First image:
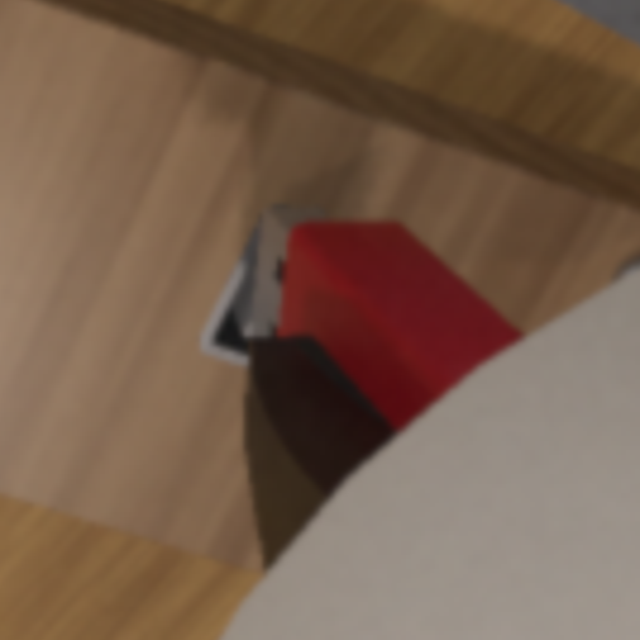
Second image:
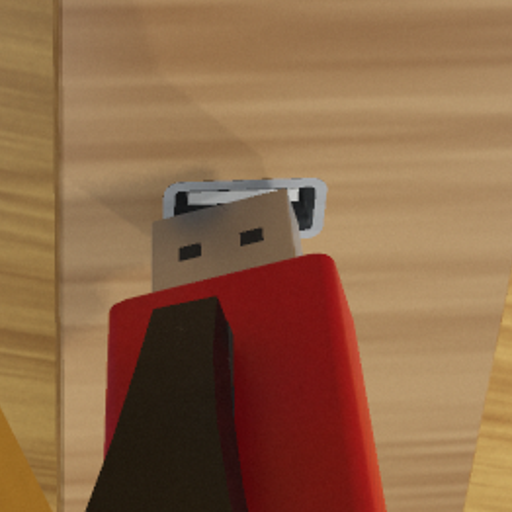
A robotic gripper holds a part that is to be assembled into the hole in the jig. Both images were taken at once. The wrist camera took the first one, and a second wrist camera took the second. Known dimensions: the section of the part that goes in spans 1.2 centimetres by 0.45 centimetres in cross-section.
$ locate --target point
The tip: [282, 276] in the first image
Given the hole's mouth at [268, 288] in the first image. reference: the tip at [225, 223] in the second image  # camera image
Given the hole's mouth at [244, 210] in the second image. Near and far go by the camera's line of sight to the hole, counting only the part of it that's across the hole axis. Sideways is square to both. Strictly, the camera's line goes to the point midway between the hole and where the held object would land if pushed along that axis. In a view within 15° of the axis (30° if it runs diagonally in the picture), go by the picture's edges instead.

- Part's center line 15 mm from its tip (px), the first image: [346, 352]
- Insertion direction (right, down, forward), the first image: [-0.02, -0.41, 0.91]
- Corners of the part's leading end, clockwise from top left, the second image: [150, 220], [286, 186], [299, 226], [166, 260]
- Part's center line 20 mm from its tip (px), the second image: [236, 384]
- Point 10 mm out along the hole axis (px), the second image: [261, 287]
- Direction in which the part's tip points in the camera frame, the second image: [-0.01, -0.51, 0.86]
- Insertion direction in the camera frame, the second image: [-0.10, -0.54, 0.84]
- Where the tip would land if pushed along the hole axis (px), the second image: [222, 212]
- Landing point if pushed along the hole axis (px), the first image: [278, 268]
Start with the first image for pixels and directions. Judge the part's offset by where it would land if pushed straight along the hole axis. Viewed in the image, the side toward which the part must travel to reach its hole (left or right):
Left
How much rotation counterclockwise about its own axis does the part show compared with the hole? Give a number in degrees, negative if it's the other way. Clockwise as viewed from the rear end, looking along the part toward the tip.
19
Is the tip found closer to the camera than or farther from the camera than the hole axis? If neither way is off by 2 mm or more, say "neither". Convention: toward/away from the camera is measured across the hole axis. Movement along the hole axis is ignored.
neither
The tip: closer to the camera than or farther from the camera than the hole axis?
Closer
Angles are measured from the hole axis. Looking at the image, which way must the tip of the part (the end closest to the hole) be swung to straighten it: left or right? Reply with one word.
right
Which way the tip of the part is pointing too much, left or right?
It points too much to the left.
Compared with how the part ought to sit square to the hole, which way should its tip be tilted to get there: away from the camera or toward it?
Toward it
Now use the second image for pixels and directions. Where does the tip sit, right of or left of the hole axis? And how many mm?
1.8 mm left
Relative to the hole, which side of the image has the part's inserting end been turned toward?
Right
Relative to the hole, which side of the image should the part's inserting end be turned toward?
Left
